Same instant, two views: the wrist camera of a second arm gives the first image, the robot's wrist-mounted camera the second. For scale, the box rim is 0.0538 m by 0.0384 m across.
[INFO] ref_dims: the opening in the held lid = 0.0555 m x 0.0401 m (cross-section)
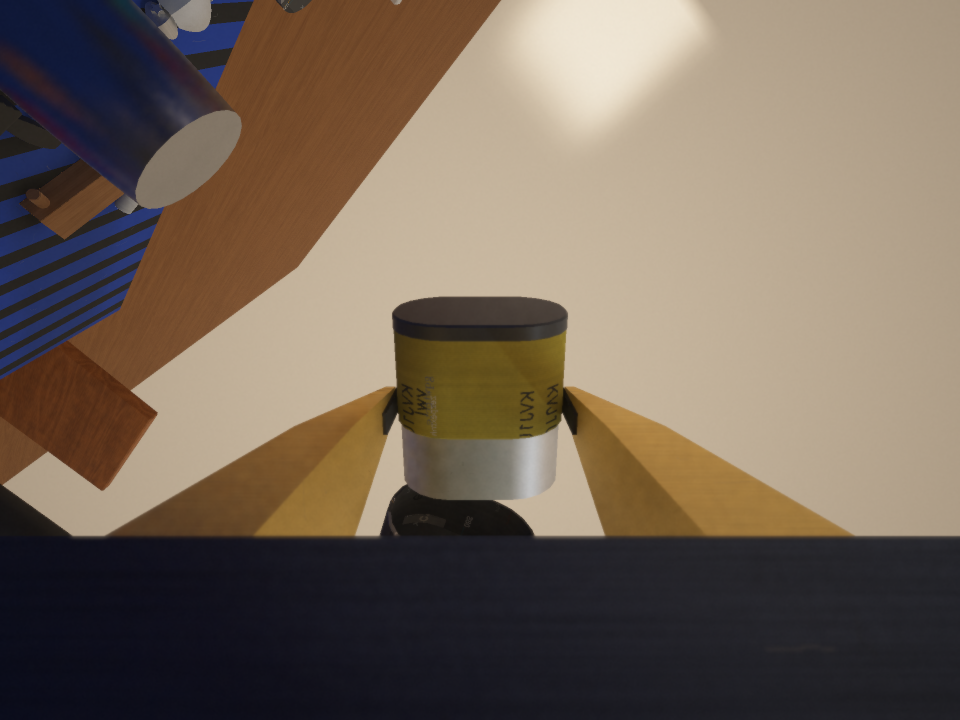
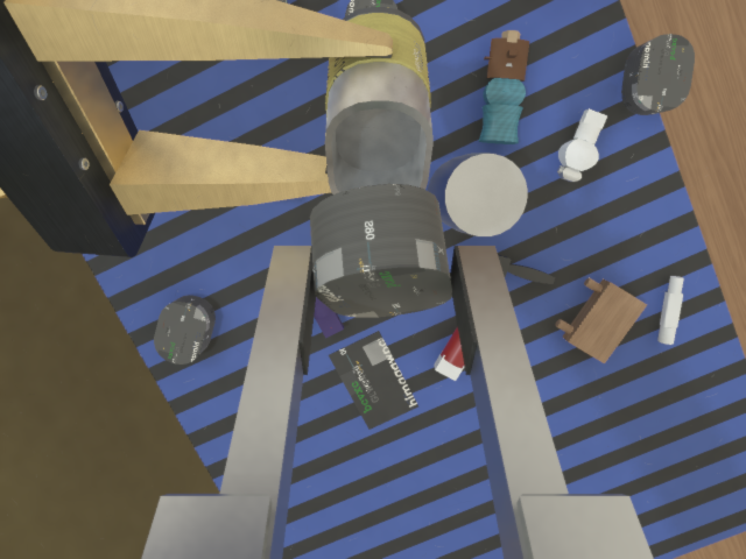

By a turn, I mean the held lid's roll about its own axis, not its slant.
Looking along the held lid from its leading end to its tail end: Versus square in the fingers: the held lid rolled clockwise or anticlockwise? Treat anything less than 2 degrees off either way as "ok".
clockwise

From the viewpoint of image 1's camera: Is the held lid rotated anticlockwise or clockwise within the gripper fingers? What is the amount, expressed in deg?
11.5 degrees clockwise

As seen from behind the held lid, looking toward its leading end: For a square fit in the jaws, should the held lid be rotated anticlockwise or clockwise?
clockwise

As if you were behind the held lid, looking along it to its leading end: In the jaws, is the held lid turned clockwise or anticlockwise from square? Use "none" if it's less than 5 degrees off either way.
anticlockwise
